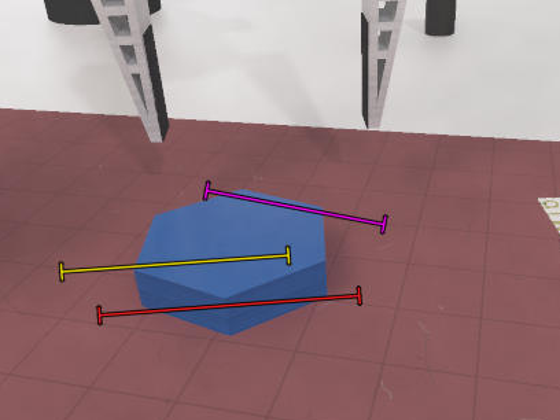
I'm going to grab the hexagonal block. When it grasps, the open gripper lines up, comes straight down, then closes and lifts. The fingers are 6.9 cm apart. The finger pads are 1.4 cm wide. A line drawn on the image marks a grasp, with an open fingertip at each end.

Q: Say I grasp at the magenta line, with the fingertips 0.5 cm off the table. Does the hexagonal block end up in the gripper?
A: No.
